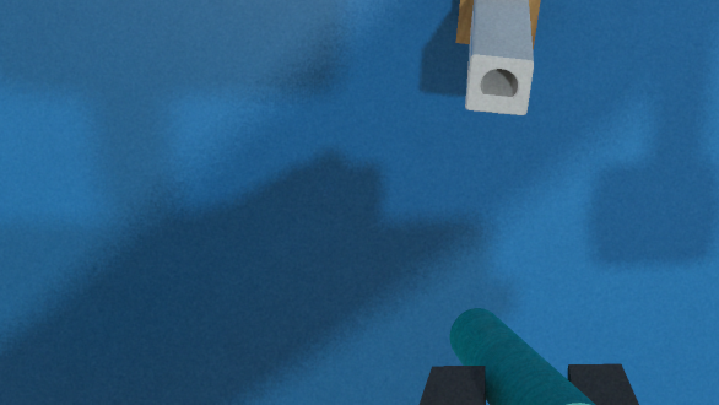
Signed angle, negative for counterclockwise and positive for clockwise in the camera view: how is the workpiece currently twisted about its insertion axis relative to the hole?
-7°

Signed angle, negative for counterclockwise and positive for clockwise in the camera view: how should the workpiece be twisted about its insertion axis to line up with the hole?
7°

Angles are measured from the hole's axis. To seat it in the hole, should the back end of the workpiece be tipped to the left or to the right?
left

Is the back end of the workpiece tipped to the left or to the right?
right

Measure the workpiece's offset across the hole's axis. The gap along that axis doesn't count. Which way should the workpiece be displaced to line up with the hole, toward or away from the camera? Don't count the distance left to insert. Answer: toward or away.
away

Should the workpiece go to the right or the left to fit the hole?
It should go to the right.

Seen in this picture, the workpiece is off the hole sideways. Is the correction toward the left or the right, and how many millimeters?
Toward the right, 3.2 mm

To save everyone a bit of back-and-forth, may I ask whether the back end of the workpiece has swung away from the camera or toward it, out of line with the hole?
Toward

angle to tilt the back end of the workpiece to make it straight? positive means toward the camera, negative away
-33°
